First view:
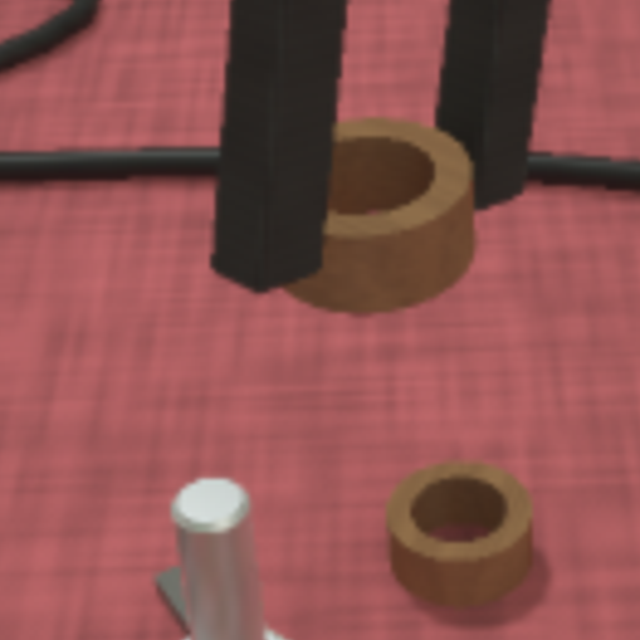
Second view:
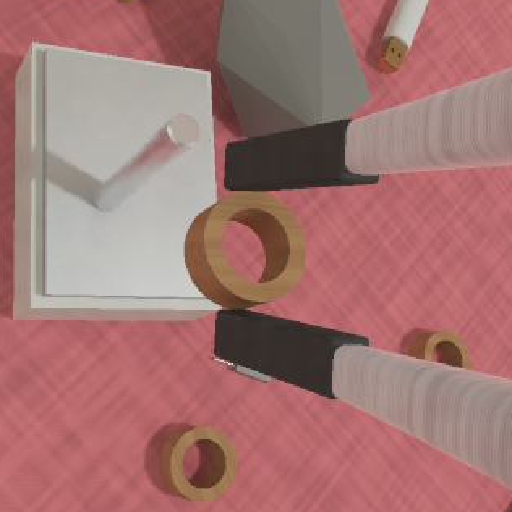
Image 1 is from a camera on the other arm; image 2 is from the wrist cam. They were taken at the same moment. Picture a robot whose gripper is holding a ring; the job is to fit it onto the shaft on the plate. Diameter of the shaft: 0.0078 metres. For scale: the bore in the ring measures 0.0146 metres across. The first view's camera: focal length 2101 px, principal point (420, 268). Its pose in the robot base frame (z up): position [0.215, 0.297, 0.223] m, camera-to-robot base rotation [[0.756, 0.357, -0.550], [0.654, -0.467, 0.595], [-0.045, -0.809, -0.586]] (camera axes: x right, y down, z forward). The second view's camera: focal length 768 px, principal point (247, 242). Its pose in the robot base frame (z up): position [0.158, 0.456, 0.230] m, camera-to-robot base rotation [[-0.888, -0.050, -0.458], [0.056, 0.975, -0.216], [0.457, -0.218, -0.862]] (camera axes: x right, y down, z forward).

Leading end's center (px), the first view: (371, 252)
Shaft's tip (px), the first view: (209, 499)
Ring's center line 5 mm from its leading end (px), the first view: (368, 213)
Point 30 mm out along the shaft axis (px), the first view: (175, 250)
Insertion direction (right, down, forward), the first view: [0.04, 0.81, 0.59]
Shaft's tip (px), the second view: (184, 129)
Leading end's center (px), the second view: (233, 255)
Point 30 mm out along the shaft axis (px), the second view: (247, 73)
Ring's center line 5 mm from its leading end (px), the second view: (245, 250)
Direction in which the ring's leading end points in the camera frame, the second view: [-0.46, 0.23, 0.86]
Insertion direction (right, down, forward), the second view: [-0.46, 0.22, 0.86]
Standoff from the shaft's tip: 10 mm
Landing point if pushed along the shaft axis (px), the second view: (212, 265)
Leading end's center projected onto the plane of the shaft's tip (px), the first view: (377, 331)

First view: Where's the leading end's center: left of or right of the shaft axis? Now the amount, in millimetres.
Right, 19 mm

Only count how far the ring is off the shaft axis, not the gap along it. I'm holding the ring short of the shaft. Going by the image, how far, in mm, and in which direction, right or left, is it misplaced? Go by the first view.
19 mm, right

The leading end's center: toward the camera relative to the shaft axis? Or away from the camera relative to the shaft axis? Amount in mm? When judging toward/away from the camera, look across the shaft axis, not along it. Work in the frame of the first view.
Away, 24 mm

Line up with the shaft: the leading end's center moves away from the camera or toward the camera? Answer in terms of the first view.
Toward

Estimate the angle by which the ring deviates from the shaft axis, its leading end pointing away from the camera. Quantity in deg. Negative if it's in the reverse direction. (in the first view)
0
